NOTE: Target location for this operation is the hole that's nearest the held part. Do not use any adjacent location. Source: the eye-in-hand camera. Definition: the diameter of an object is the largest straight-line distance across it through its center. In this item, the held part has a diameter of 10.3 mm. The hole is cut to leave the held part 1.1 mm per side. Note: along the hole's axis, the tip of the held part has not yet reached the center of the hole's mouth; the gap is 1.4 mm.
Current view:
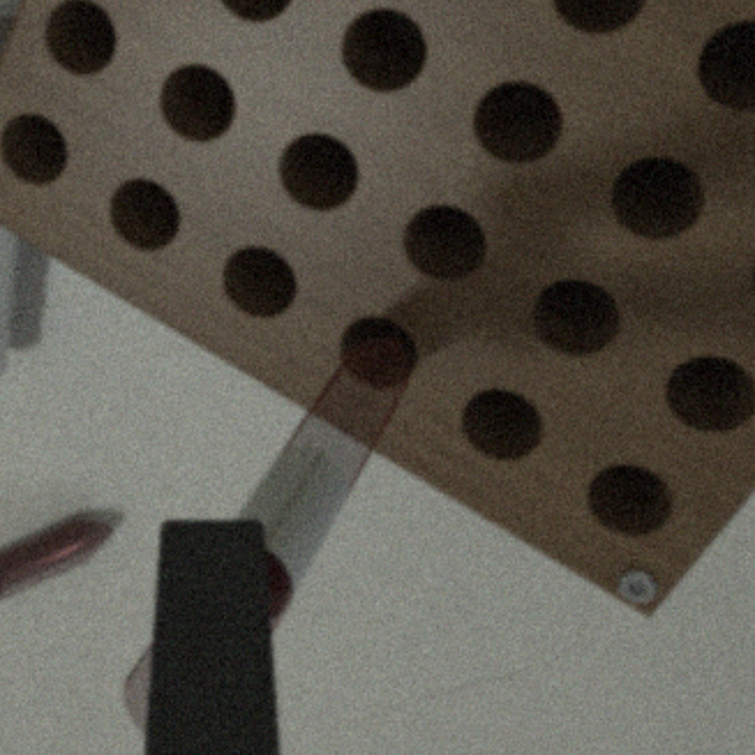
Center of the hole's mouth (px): (377, 353)
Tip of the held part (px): (391, 345)
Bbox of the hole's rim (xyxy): [340, 317, 416, 388]
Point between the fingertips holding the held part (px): (212, 623)
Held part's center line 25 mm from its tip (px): (346, 420)
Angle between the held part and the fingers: 23°
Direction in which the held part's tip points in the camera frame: [0.39, -0.27, 0.88]
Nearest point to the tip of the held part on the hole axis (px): (376, 357)
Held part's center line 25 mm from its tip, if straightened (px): (359, 423)
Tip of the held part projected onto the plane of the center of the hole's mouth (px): (393, 342)
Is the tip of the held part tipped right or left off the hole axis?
Right
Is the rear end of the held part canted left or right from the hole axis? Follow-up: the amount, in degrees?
Left, 4°
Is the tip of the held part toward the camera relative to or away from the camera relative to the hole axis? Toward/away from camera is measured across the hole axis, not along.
Toward
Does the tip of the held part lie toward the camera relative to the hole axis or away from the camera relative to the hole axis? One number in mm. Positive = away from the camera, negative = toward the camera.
-3.0
